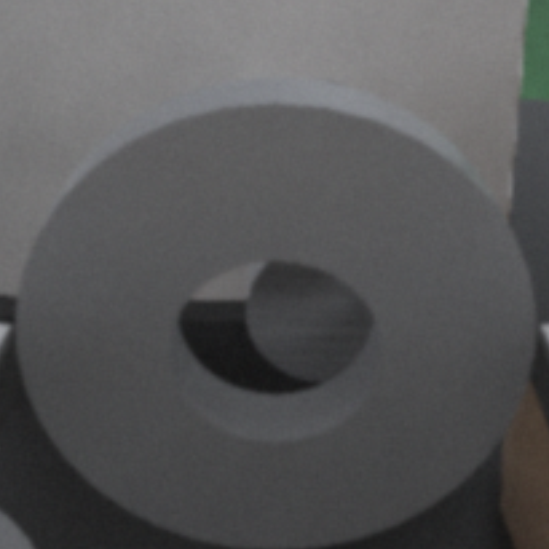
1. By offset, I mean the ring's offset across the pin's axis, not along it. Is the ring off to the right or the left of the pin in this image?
The left

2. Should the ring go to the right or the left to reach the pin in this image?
The right

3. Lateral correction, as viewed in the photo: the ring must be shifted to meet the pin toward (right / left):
Right

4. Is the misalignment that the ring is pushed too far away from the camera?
No

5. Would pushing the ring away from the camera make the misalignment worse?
No

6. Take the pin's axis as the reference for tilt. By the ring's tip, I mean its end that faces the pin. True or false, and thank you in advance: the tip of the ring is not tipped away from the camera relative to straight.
False

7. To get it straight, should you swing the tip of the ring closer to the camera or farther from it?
closer
